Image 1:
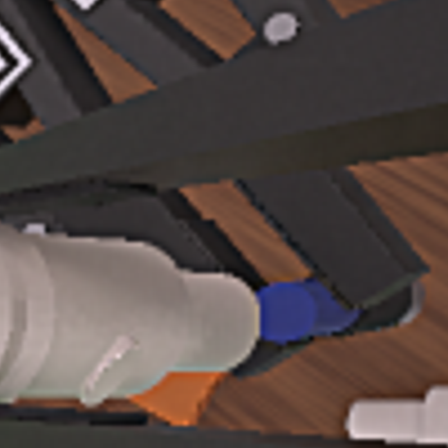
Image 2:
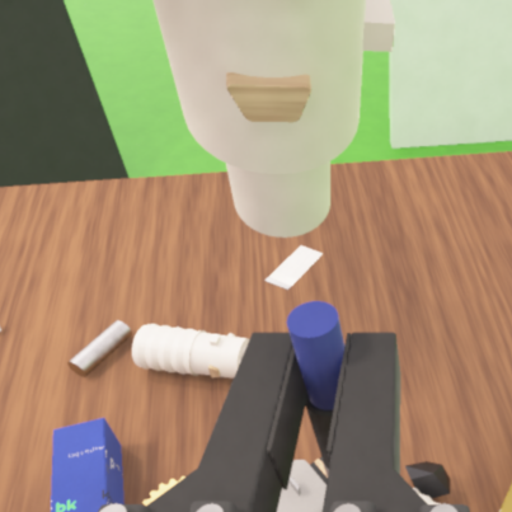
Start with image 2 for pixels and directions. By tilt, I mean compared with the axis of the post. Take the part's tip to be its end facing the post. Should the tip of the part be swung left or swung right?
It should be swung right.
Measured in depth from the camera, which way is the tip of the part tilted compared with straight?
Away from the camera
